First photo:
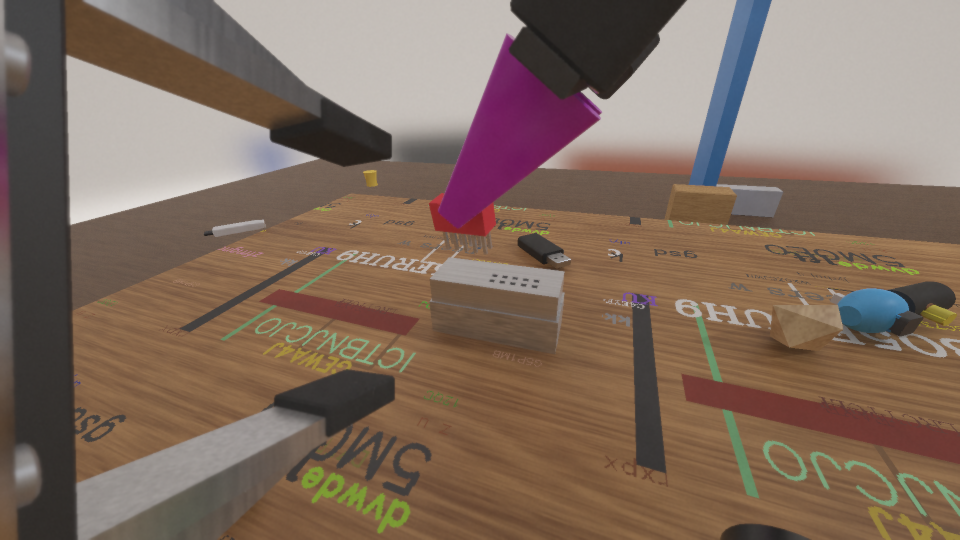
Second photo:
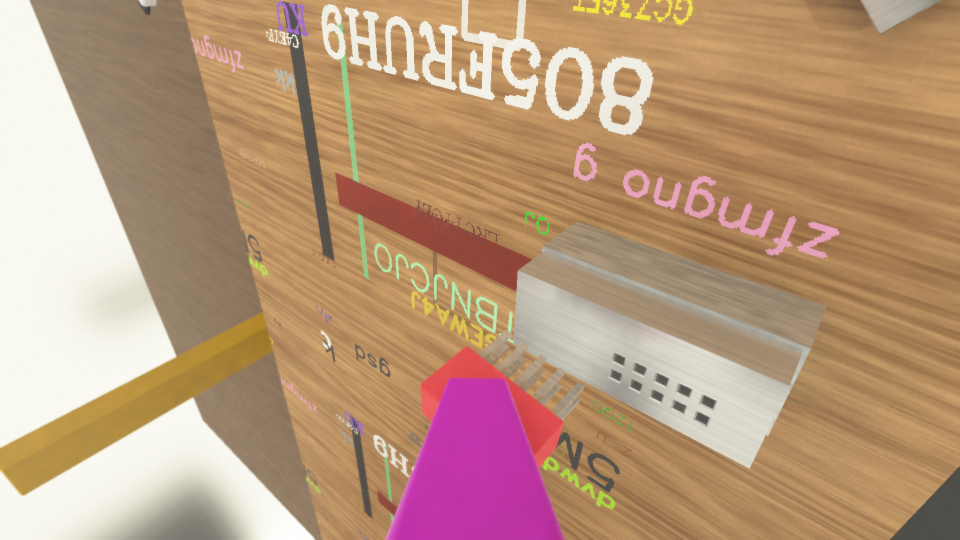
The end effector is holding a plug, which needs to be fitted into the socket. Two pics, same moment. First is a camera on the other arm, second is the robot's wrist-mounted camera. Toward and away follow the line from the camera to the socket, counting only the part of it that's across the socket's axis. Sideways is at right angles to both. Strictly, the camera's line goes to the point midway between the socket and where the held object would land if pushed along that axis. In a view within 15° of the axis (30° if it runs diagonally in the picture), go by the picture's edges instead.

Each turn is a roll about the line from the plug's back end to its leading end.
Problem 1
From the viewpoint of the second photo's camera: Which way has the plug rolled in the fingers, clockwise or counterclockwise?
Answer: clockwise
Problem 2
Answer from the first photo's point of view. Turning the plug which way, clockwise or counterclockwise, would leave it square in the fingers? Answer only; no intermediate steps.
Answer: counterclockwise
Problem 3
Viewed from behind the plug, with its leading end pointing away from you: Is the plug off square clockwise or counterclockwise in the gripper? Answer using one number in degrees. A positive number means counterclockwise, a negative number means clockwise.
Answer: -9
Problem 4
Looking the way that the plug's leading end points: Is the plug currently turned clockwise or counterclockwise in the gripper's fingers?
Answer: clockwise
